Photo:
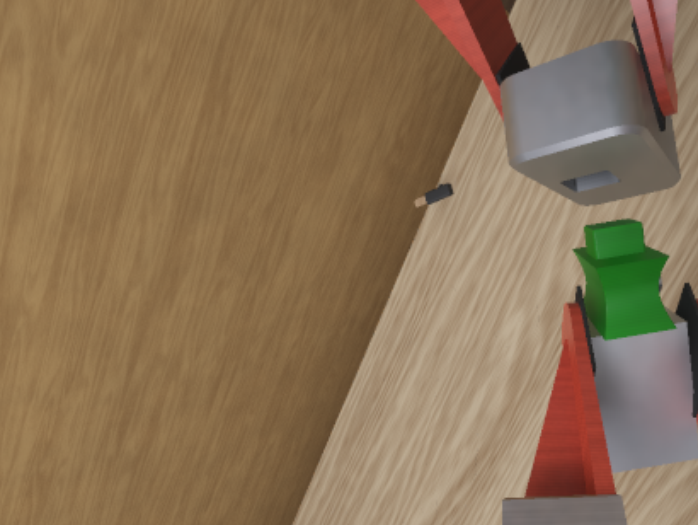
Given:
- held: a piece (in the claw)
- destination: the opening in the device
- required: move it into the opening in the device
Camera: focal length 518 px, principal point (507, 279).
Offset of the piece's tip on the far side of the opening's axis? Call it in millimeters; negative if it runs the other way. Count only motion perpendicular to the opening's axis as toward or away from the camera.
-1.1

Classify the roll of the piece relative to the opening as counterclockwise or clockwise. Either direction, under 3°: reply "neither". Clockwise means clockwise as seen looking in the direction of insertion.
Clockwise

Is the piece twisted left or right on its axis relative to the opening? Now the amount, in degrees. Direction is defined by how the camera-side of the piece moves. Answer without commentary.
Right, 27°

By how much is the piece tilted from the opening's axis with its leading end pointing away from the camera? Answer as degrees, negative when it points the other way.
-18

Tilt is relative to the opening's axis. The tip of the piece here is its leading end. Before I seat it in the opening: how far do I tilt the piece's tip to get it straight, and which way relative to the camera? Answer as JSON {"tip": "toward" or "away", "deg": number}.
{"tip": "away", "deg": 18}

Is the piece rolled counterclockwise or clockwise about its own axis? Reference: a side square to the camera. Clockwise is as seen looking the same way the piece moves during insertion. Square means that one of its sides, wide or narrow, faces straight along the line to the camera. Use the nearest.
Clockwise

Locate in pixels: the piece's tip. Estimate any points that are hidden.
(611, 223)

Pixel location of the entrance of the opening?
(590, 181)

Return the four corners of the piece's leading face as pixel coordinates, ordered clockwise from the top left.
(584, 225), (628, 218), (641, 221), (593, 230)

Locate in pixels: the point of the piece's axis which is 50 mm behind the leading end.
(638, 440)

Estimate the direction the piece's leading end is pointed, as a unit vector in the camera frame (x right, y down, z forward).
[-0.16, -0.97, -0.19]

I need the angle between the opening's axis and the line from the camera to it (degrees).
74°

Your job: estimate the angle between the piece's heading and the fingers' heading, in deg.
57°

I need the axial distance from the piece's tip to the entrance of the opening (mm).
10.0 mm

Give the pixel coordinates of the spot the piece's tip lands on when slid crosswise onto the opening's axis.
(596, 227)
